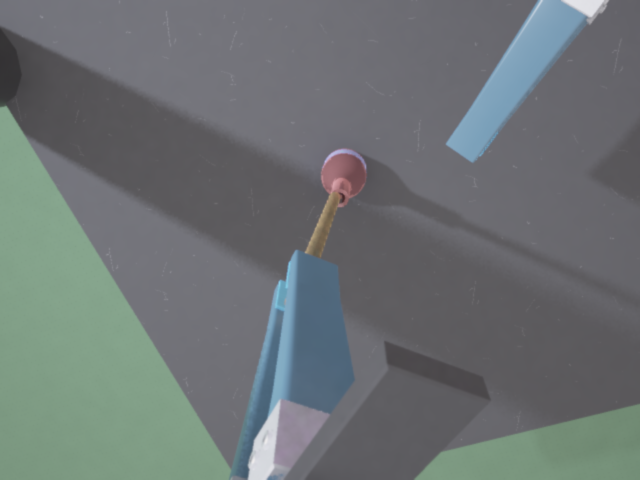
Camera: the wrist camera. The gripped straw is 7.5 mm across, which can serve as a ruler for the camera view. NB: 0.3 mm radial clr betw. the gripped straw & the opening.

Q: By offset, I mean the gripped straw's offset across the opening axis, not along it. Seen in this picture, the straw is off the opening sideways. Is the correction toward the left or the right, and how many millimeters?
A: Toward the right, 3.2 mm
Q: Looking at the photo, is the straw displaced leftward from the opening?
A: Yes
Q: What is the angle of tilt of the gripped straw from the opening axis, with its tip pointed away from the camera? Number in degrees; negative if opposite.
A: 1.2
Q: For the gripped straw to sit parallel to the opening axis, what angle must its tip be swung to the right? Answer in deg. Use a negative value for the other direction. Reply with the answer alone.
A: -2.1
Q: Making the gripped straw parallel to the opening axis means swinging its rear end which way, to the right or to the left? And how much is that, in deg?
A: right, 2.1°
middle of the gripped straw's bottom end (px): (334, 197)
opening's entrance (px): (339, 198)
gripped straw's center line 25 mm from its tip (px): (331, 207)
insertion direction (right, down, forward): [0.09, -0.36, 0.93]
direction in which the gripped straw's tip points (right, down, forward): [0.12, -0.34, 0.93]
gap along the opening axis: 2.6 mm
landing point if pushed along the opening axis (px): (335, 196)
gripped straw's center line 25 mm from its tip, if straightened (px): (332, 208)
